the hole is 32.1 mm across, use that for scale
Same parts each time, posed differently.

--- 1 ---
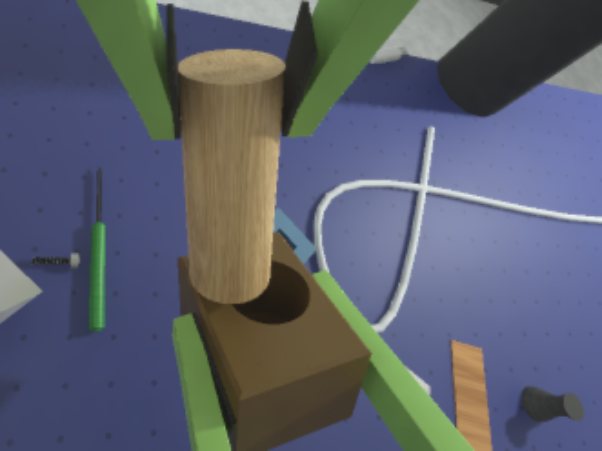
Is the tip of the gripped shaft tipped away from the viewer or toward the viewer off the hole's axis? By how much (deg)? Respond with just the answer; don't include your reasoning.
Toward, 1°
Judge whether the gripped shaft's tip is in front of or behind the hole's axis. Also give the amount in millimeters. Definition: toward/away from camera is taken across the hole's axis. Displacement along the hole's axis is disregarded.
Behind, 2.6 mm
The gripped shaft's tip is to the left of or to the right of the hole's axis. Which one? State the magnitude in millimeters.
Left, 15.2 mm
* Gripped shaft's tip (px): (229, 272)
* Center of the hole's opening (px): (267, 289)
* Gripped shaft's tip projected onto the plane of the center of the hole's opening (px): (229, 280)

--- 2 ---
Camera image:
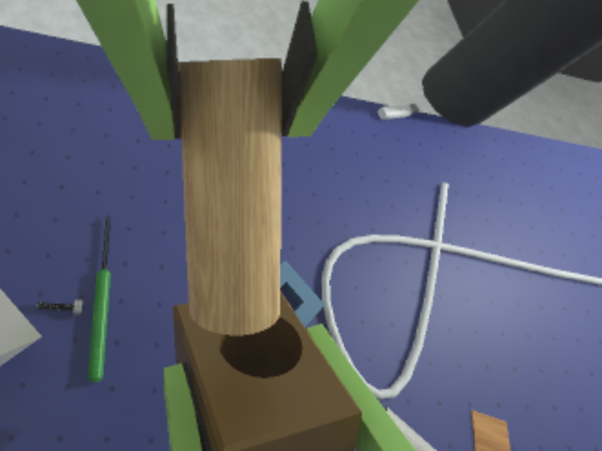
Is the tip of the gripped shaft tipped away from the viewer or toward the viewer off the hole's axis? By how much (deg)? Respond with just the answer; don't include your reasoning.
Toward, 12°
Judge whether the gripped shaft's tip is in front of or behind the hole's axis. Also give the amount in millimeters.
In front, 8.8 mm
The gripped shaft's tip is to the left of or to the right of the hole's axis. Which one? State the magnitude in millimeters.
Left, 9.6 mm
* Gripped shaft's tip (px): (234, 308)
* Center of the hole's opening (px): (259, 341)
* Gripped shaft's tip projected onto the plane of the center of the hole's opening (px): (233, 358)

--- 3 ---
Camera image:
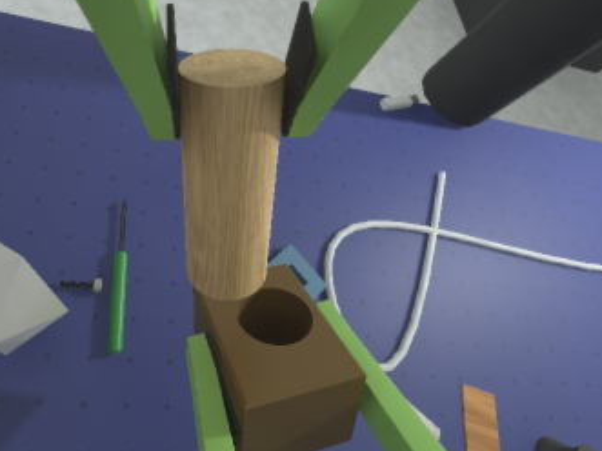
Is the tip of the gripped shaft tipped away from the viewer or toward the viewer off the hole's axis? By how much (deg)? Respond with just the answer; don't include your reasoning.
Away, 6°
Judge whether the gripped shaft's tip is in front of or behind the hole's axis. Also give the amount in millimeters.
In front, 4.8 mm
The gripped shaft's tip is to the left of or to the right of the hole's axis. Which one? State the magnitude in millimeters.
Left, 20.4 mm
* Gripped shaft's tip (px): (226, 268)
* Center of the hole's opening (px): (274, 314)
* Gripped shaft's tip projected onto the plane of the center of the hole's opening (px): (225, 317)

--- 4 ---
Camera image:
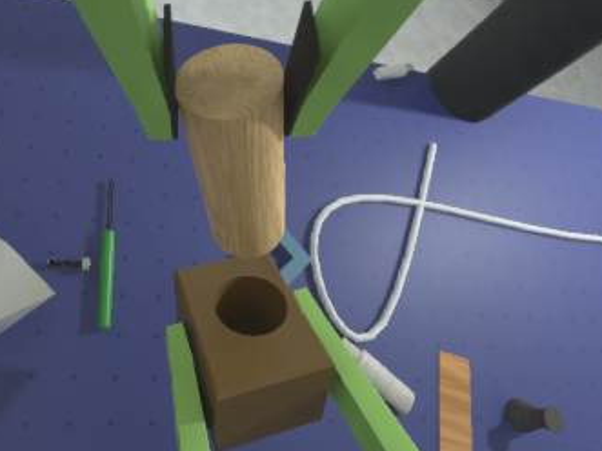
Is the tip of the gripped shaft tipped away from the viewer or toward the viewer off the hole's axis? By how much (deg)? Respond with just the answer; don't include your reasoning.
Away, 20°
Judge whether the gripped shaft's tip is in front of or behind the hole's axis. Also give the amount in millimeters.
Behind, 16.6 mm
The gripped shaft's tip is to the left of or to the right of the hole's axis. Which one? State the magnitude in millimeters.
Left, 3.5 mm
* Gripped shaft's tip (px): (247, 224)
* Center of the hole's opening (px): (250, 303)
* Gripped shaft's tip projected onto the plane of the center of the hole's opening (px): (244, 274)

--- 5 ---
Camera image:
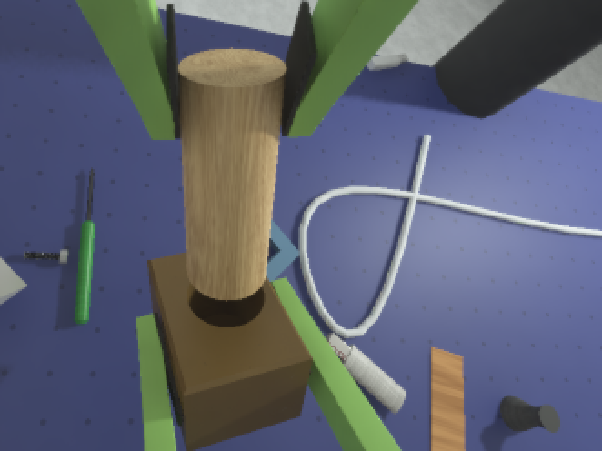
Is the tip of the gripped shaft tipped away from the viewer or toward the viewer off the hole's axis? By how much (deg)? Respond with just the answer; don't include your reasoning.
0°
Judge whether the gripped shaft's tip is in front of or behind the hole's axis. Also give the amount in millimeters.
0.0 mm
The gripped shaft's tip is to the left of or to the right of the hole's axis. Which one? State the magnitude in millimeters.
0.0 mm
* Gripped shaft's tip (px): (226, 268)
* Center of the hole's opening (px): (225, 294)
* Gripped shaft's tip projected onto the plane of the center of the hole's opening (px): (225, 294)

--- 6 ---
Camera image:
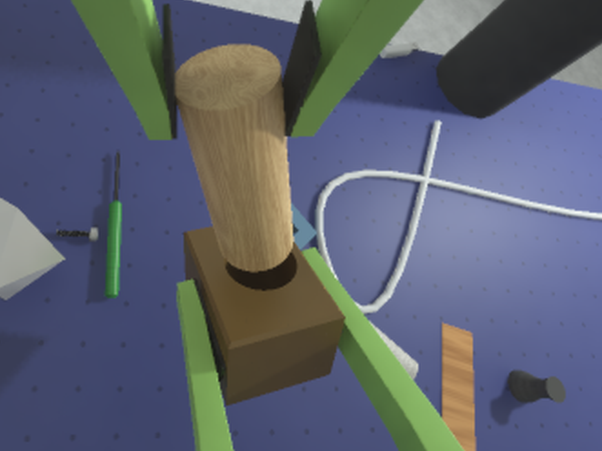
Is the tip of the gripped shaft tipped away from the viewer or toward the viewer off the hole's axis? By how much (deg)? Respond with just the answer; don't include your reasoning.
Away, 14°
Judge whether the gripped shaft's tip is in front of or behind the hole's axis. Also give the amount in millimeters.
In front, 2.1 mm
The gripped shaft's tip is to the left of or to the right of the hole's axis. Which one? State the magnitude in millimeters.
Left, 2.9 mm
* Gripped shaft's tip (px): (255, 238)
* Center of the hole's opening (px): (260, 261)
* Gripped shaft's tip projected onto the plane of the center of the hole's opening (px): (253, 264)

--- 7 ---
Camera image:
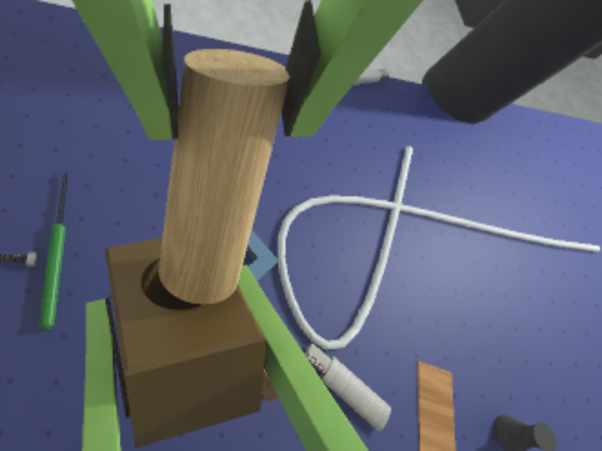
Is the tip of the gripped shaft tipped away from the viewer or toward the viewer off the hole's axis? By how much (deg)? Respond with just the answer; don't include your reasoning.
Away, 3°
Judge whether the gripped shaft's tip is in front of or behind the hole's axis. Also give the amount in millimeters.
In front, 1.8 mm
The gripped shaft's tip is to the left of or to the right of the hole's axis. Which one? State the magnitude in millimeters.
Right, 6.9 mm
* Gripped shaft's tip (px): (198, 272)
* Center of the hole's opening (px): (181, 279)
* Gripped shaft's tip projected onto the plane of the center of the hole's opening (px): (198, 281)
